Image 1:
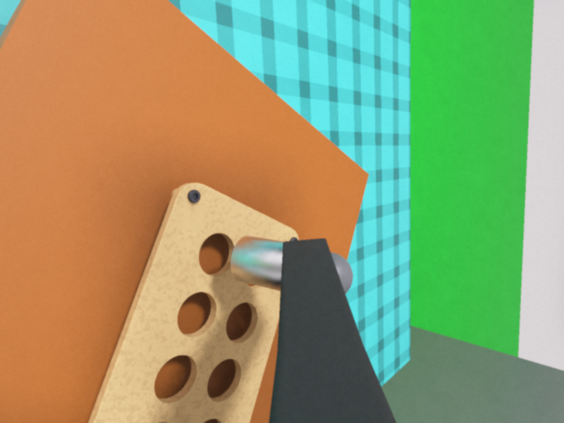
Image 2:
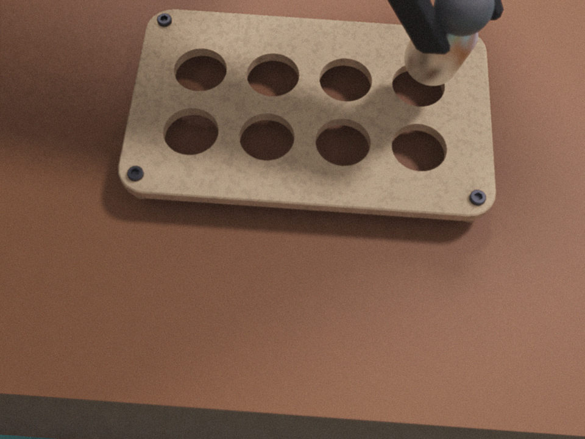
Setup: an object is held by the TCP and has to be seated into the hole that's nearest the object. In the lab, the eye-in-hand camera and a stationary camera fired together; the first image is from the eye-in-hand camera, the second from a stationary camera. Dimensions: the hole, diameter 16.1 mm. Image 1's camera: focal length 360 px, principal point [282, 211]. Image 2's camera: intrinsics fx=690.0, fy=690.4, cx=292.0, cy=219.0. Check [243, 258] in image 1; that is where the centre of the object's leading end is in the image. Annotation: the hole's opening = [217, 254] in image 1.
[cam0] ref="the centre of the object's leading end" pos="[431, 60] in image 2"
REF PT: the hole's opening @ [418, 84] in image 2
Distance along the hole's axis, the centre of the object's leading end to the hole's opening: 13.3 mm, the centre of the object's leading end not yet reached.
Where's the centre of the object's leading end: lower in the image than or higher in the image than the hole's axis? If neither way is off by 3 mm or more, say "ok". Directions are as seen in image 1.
ok
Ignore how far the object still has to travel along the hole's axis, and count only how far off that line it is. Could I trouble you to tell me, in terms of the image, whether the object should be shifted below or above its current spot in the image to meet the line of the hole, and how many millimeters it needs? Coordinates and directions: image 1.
Below, 1 mm
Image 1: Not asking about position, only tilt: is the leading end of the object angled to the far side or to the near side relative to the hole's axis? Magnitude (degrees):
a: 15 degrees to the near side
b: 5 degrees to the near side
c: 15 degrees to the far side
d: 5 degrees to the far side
a
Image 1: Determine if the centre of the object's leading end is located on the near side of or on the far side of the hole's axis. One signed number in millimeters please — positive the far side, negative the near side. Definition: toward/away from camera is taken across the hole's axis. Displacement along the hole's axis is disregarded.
+1
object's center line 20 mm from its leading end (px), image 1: [294, 268]
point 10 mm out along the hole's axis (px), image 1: [234, 258]
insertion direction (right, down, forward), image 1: [-0.71, -0.06, 0.70]
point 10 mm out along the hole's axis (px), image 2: [424, 63]
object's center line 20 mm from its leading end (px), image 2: [450, 28]
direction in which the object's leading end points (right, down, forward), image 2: [-0.05, 0.18, 0.98]
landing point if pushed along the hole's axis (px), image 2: [422, 88]
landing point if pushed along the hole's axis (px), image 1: [220, 252]
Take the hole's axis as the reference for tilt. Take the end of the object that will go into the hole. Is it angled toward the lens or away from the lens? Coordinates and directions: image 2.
Away from the lens
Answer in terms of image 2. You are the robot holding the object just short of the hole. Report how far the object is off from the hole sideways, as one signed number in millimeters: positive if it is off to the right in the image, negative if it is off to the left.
+1 mm
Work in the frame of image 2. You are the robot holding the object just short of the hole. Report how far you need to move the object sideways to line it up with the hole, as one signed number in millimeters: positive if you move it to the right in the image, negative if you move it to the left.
-1 mm
